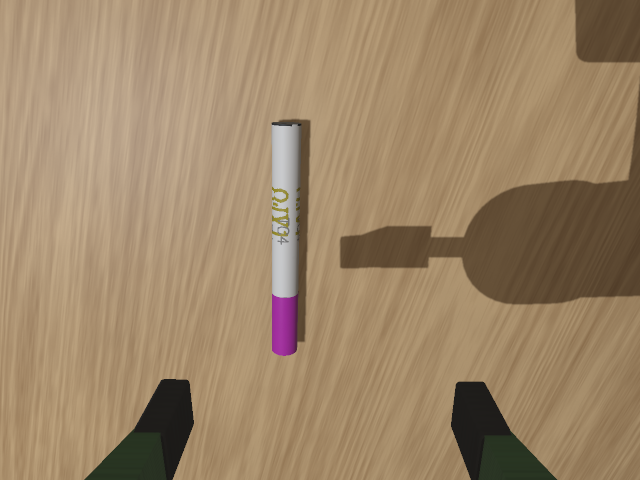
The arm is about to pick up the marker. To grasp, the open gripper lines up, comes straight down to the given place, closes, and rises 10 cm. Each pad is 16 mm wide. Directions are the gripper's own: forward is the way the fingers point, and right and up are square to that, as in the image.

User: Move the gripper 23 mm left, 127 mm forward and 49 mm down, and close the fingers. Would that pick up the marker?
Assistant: Yes

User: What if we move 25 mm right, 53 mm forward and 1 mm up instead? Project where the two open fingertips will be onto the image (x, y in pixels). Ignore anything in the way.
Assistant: (279, 322) and (476, 324)

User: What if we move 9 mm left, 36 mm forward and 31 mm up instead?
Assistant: (187, 275) and (412, 276)

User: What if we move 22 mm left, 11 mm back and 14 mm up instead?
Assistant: (105, 388) and (393, 390)

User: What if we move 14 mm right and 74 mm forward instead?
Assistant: (263, 302) and (441, 303)

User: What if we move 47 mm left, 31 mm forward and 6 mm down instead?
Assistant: (99, 362) and (315, 364)

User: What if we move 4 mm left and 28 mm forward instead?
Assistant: (201, 355) and (422, 357)

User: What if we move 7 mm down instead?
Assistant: (194, 419) and (450, 421)

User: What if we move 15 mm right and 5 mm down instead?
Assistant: (238, 414) and (496, 416)
